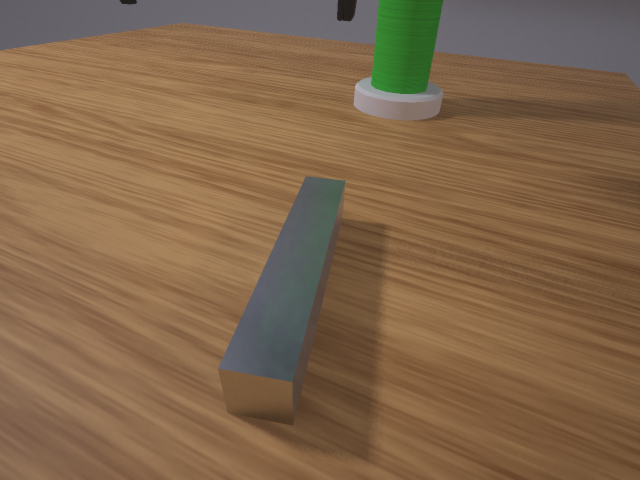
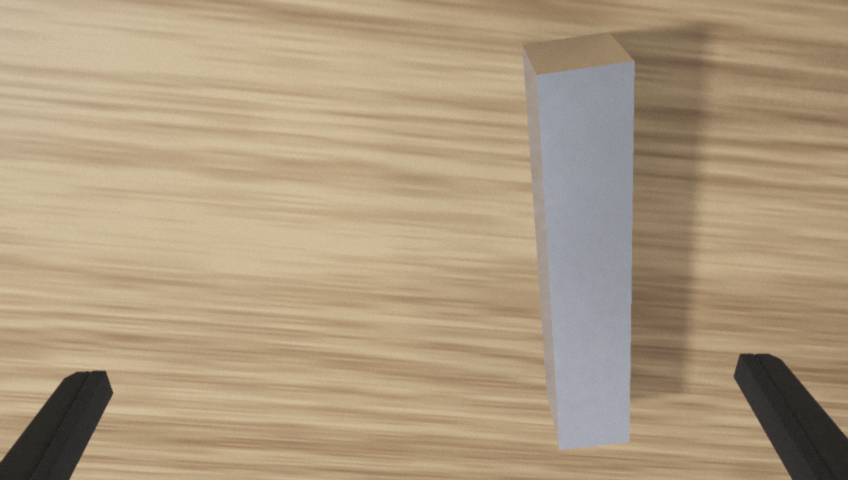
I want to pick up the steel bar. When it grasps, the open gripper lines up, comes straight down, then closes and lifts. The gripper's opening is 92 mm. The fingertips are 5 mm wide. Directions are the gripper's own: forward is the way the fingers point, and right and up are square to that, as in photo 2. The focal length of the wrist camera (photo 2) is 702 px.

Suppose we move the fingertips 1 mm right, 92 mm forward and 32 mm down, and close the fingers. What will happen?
A finger hits the steel bar on the way in.

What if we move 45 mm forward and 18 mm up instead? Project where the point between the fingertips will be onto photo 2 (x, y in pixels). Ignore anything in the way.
[417, 138]

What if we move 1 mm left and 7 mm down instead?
[418, 409]
